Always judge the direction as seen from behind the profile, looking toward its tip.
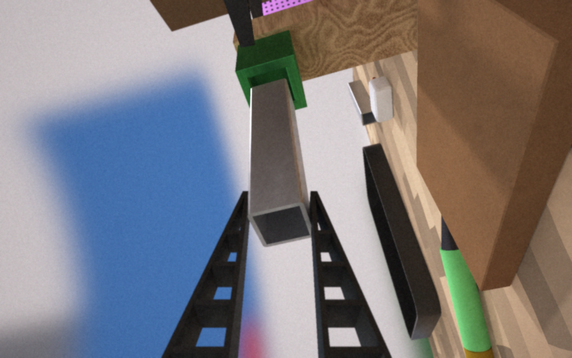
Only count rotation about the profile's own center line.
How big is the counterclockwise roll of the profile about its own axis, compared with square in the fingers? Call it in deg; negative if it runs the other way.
15

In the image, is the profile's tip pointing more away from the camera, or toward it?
away

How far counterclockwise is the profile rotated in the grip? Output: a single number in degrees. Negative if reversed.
15
